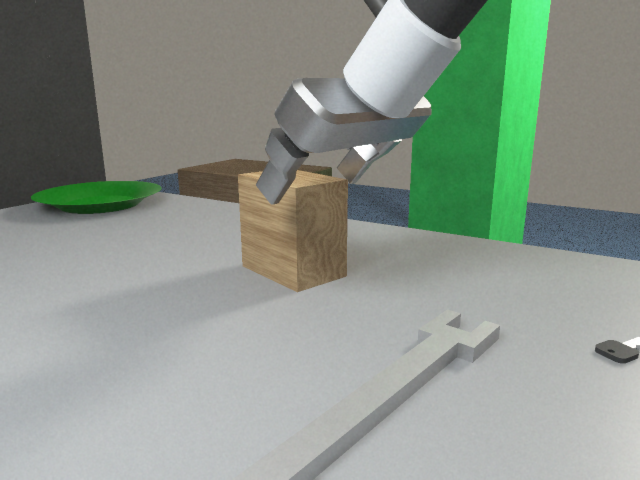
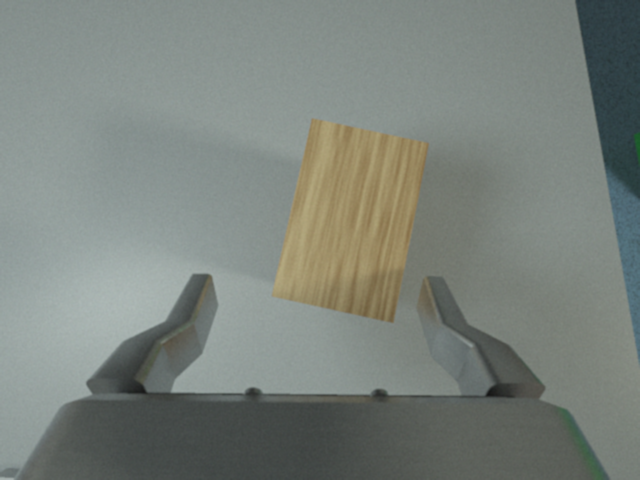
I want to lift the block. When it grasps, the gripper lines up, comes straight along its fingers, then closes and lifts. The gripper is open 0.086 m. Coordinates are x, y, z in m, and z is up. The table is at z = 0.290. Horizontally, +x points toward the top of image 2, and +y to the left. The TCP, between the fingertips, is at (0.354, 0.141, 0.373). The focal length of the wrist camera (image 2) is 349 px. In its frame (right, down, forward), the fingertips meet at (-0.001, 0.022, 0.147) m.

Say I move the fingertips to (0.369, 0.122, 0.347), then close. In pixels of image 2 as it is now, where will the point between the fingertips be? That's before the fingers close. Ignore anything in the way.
(355, 258)

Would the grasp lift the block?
Yes.
